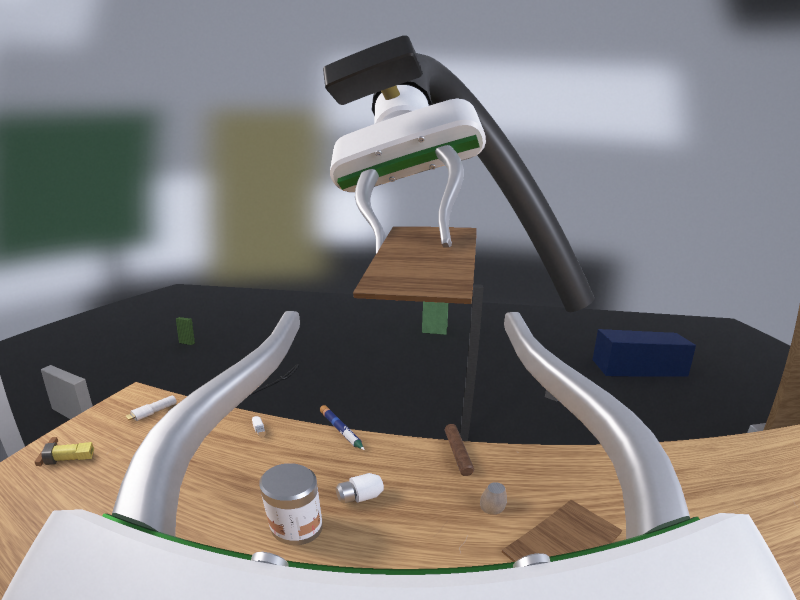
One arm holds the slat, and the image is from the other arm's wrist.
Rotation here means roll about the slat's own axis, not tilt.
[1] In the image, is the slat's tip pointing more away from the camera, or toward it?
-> toward

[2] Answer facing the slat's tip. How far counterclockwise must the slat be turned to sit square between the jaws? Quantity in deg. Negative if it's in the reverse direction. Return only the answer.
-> 15

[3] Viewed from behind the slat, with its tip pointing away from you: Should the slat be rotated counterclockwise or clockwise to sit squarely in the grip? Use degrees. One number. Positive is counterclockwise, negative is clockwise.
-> -15
